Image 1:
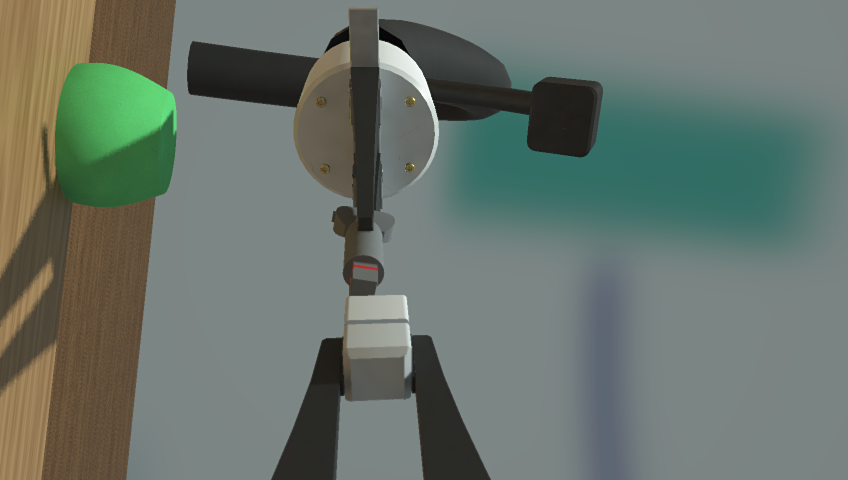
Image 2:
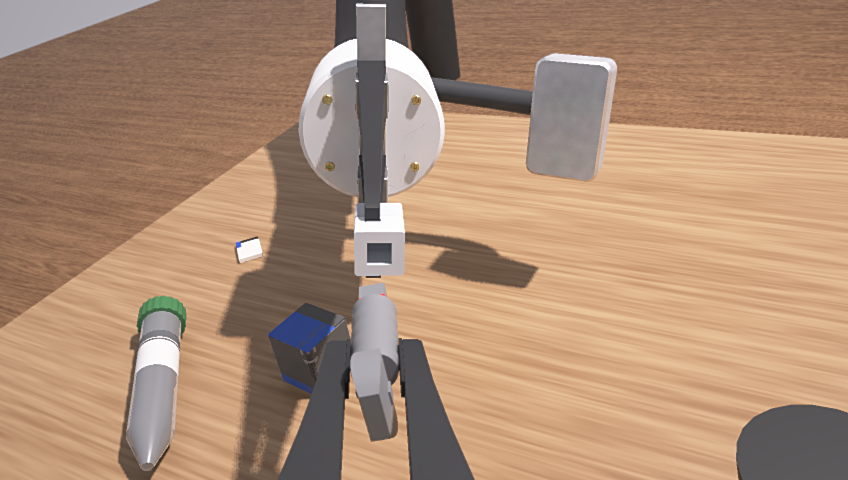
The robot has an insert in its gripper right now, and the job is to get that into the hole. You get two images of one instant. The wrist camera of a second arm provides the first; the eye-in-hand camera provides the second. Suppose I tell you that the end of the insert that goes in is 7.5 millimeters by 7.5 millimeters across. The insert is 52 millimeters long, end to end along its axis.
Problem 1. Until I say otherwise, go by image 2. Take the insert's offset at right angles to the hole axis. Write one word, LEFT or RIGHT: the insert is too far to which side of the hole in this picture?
LEFT

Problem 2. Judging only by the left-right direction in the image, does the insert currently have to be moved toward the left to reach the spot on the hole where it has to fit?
No

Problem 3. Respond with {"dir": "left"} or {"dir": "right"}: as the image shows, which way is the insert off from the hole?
{"dir": "left"}

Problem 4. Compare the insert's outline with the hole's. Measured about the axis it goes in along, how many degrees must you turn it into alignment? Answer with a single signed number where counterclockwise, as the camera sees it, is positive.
-12 degrees

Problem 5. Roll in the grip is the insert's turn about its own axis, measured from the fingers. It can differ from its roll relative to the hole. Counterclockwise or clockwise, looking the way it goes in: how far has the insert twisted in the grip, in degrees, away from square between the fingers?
counterclockwise, 12 degrees

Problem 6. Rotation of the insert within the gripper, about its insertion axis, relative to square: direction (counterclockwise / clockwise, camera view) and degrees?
counterclockwise, 12°

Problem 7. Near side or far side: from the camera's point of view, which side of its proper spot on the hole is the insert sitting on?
Far side

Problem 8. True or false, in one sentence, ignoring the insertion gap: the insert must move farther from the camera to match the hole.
False, it must not move farther from the camera.

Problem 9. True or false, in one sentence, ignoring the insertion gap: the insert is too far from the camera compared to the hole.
True, it is too far from the camera.
